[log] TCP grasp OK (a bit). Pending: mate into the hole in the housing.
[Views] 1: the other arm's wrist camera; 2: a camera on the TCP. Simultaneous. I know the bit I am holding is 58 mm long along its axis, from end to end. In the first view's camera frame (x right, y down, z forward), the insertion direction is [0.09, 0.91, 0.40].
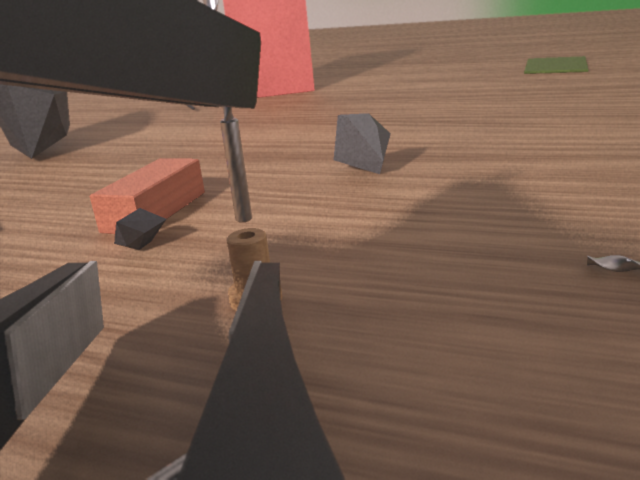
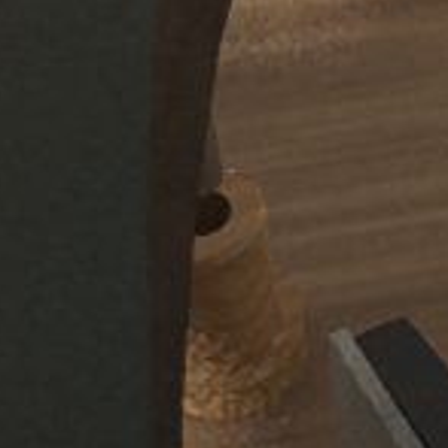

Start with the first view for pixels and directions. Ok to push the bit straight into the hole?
Yes. It's lined up and straight, so slide it straight in.
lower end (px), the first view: x=244, y=220
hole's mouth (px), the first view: x=246, y=235
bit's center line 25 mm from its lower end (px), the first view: x=229, y=124
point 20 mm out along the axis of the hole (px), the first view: x=234, y=161
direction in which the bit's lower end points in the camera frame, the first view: [0.09, 0.91, 0.40]
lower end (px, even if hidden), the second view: x=197, y=179
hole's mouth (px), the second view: x=203, y=213
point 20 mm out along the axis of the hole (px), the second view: x=172, y=54
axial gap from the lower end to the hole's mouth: 4.3 mm
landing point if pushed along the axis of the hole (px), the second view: x=204, y=212
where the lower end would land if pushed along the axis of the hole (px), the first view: x=246, y=235
